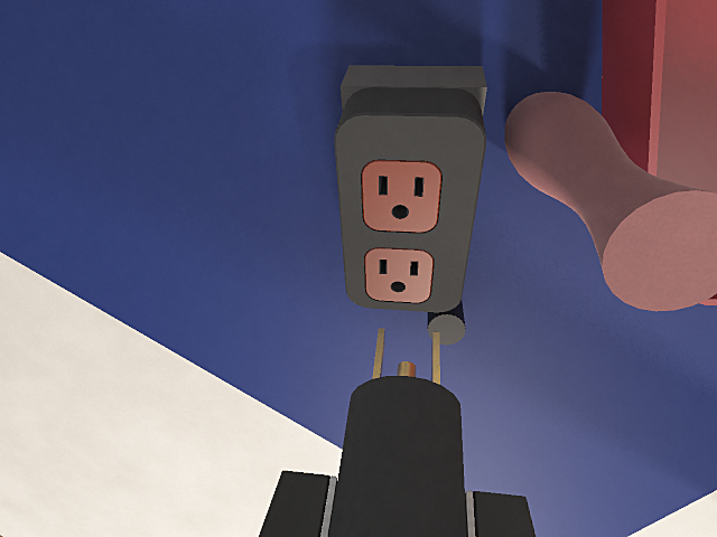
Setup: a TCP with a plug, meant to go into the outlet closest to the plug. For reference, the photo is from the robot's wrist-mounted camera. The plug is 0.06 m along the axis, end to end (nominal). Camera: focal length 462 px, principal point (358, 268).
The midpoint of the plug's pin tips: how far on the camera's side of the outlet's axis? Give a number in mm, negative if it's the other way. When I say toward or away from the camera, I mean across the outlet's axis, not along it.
+2.1
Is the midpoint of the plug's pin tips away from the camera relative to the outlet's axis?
no
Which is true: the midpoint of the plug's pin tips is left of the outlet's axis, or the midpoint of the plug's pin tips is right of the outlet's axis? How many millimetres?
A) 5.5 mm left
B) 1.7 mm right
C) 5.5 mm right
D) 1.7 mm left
C
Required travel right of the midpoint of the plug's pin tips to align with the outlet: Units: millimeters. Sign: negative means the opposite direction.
-5.5
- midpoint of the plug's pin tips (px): (407, 351)
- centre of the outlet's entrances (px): (400, 198)
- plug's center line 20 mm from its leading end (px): (403, 425)
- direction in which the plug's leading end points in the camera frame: [0.12, -0.66, 0.74]
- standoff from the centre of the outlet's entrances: 70.6 mm
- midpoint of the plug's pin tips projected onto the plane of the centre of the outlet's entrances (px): (416, 194)
